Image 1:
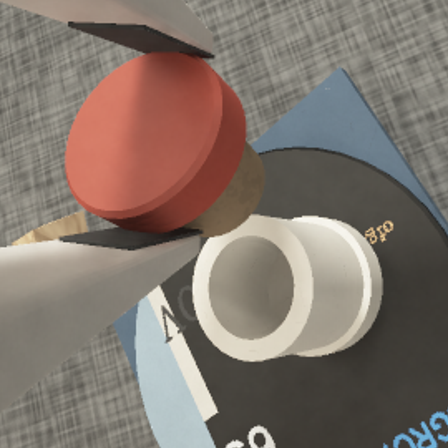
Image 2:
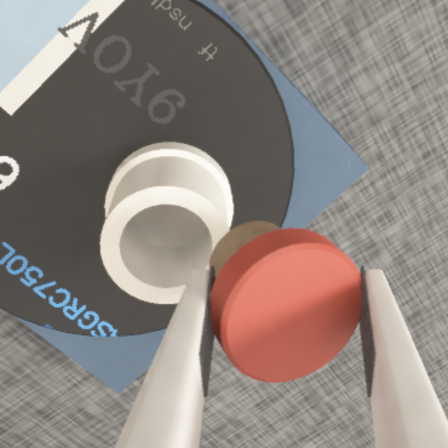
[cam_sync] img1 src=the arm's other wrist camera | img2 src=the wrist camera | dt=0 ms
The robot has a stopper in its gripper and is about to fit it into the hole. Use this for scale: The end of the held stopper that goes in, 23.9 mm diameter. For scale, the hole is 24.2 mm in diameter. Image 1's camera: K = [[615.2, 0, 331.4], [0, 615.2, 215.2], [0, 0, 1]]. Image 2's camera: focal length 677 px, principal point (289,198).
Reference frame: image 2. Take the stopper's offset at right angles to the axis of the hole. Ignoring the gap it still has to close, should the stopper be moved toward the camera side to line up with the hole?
No
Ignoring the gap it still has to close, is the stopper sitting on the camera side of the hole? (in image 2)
Yes
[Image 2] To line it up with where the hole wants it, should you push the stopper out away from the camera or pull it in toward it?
Push out
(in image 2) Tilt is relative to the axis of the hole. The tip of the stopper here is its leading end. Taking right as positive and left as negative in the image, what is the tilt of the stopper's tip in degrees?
-16°
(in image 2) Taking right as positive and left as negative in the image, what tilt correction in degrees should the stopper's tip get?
16°
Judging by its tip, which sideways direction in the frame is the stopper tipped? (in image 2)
Left
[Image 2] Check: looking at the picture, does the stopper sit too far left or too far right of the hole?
Too far right
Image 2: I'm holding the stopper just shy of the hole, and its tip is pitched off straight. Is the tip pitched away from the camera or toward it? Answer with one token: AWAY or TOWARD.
TOWARD
